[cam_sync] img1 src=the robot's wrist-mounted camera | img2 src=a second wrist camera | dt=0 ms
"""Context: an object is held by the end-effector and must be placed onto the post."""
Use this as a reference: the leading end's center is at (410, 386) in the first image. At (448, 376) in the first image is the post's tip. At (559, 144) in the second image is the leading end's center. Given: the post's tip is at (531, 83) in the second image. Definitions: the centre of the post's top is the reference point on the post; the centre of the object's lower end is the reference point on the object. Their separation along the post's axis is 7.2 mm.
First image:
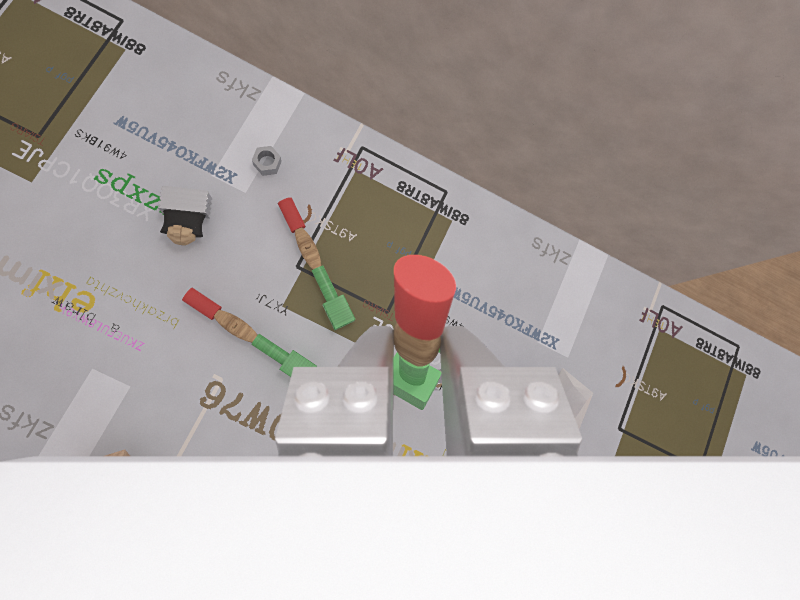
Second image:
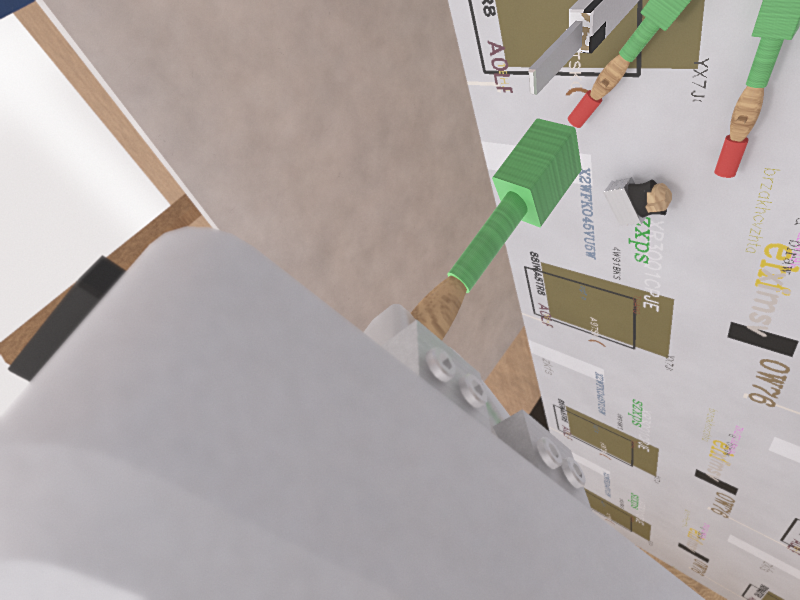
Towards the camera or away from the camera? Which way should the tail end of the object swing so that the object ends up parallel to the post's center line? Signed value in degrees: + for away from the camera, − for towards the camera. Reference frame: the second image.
-13
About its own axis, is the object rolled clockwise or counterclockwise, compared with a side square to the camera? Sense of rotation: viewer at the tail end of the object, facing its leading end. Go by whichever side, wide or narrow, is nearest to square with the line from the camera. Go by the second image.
counterclockwise
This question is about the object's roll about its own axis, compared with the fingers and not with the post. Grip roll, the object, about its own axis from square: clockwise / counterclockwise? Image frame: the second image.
clockwise
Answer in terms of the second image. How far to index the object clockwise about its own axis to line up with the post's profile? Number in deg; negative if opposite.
+1
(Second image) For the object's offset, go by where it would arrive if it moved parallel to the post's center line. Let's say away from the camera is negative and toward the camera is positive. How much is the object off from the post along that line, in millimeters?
-2.4 mm
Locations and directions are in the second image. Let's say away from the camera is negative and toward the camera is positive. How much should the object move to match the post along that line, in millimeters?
+2.4 mm
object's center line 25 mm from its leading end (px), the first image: (412, 372)
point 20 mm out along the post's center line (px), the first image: (462, 375)
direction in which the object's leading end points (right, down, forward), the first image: [0.00, 0.34, 0.94]
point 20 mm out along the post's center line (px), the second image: (493, 124)
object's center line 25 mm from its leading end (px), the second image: (509, 213)
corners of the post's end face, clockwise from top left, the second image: (529, 72), (533, 72), (534, 93), (530, 93)
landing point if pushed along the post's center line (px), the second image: (572, 129)
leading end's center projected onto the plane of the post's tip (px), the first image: (407, 385)
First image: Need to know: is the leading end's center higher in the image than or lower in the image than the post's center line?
lower
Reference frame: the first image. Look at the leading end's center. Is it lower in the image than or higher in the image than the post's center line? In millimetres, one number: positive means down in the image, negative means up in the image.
+3.8
